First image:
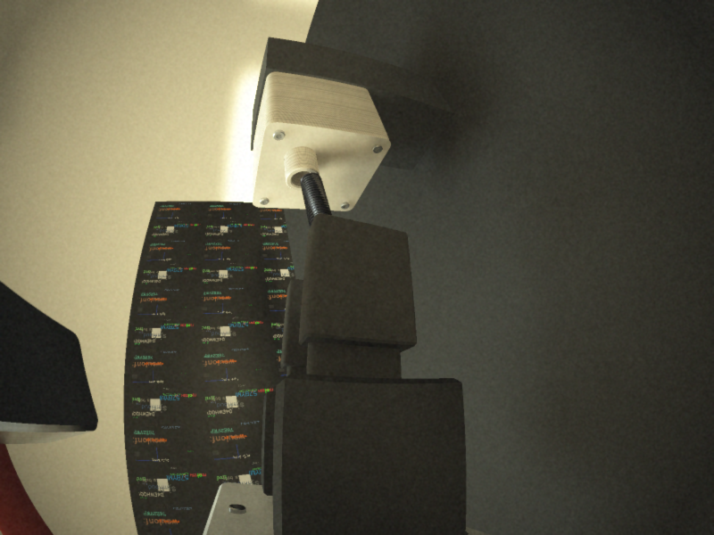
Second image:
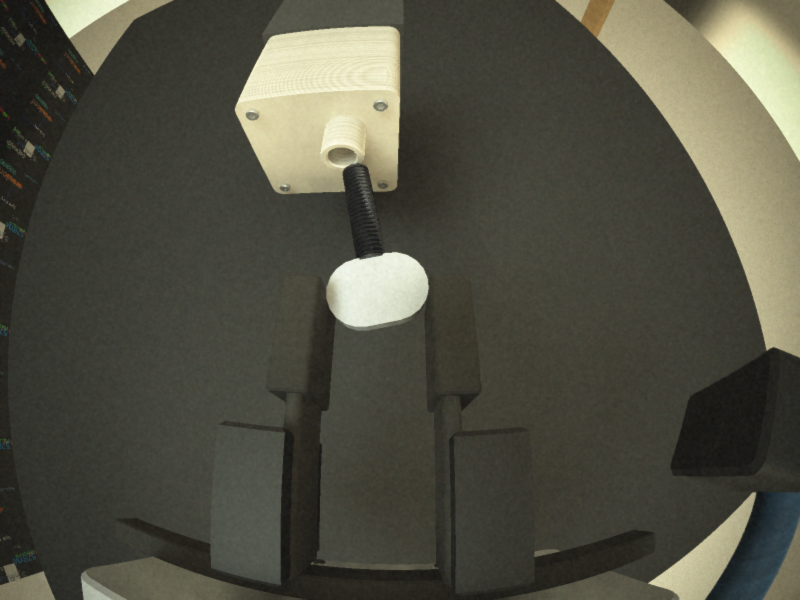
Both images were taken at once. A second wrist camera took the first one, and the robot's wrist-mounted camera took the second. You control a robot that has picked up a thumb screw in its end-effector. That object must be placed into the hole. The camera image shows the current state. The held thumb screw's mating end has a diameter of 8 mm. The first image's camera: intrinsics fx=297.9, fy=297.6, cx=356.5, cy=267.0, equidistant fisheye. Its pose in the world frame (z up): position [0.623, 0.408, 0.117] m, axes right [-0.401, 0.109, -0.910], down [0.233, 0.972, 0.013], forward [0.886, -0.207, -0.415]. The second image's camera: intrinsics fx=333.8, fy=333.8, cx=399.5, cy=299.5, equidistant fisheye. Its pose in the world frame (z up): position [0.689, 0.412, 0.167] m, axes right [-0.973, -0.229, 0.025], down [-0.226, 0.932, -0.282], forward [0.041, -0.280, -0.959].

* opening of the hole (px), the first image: x=302, y=179
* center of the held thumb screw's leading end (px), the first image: x=310, y=180
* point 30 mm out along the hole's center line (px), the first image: x=312, y=247
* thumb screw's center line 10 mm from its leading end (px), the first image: x=315, y=197
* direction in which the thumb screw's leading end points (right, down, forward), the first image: [-0.25, -0.79, 0.57]
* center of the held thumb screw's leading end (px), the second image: x=355, y=171
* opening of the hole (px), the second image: x=342, y=158
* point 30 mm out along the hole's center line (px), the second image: x=332, y=247
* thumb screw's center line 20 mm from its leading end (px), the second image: x=365, y=227
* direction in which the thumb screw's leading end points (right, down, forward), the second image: [-0.20, -0.94, 0.29]
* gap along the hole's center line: 0.0040 m
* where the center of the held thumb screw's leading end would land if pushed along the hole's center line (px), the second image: x=356, y=161
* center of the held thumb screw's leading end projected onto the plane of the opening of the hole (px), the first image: x=309, y=172

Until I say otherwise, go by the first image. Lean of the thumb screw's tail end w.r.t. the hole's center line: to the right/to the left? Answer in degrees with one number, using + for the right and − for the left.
3

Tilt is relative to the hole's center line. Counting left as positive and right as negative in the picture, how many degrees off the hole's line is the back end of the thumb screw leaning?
-3°

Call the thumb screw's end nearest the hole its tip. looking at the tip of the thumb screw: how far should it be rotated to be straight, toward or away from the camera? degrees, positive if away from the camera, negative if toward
-11°

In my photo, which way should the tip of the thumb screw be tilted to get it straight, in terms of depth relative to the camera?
Toward the camera

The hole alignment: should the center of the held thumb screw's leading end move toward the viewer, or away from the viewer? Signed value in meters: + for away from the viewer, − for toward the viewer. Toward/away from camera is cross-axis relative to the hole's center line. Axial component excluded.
0.0034
